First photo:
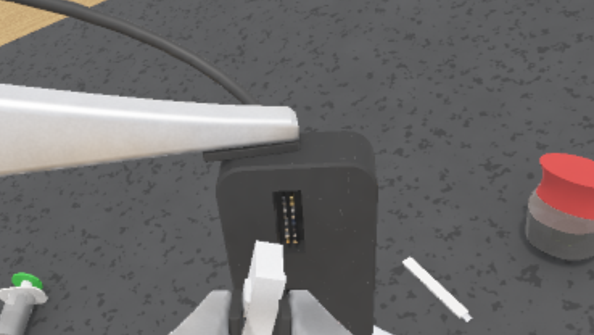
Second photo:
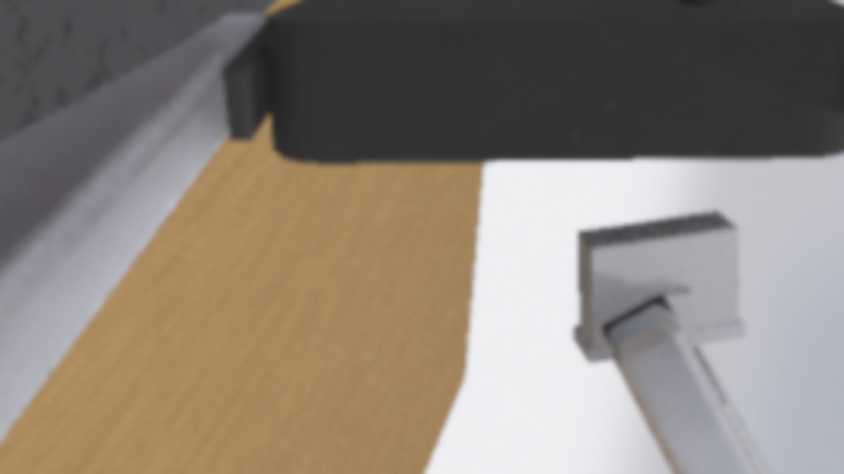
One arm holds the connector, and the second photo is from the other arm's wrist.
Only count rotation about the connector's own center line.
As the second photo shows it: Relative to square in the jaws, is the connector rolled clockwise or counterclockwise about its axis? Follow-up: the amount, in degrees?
counterclockwise, 11 deg
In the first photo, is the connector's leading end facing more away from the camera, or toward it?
away
